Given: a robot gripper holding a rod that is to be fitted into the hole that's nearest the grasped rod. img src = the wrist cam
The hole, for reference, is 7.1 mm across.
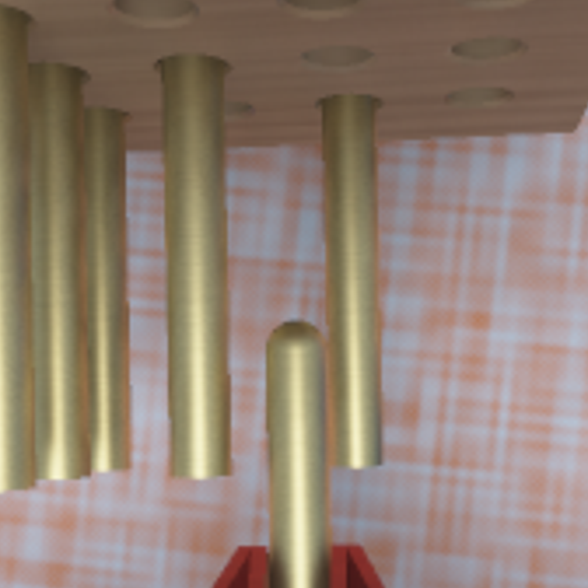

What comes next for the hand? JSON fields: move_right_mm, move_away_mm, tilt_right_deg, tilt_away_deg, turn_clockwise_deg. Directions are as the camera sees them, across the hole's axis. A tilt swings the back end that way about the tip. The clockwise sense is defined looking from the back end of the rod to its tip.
{"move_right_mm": 4.9, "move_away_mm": 0.3, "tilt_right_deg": 0, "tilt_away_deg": 0, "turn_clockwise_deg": 0}
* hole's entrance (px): (337, 60)
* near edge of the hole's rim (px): (338, 47)
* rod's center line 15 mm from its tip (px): (298, 466)
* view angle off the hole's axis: 71°
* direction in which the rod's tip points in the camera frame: [-0.02, -1.00, 0.00]
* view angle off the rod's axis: 85°
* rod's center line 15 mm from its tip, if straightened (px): (298, 466)
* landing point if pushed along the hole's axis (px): (290, 59)
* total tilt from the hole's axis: 0°
